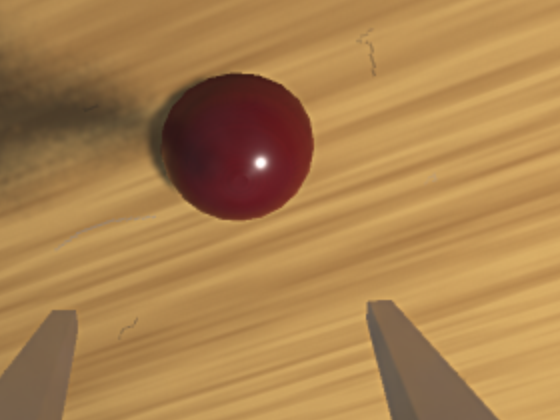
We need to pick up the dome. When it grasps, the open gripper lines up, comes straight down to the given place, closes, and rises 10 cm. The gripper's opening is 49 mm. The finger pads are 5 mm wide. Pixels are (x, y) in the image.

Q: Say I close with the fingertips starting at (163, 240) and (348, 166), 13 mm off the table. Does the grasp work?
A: No
